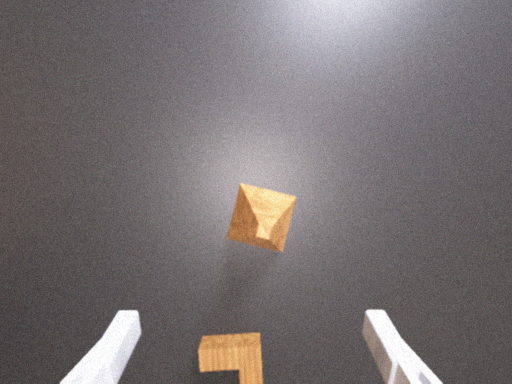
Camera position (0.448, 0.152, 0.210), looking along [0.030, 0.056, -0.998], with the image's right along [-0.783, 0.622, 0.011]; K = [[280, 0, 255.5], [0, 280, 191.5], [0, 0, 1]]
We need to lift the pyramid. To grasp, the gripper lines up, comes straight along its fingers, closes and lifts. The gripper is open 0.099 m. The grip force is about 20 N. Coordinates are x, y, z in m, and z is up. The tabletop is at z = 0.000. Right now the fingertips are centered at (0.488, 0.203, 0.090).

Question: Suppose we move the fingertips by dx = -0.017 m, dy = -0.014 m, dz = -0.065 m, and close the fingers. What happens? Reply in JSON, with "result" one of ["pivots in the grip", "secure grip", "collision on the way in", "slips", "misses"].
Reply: {"result": "secure grip"}

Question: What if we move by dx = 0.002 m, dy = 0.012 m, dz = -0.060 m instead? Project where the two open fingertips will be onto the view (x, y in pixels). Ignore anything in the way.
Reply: (186, 289) and (337, 289)

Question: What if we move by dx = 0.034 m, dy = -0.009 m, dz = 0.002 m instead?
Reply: (65, 355) and (291, 355)
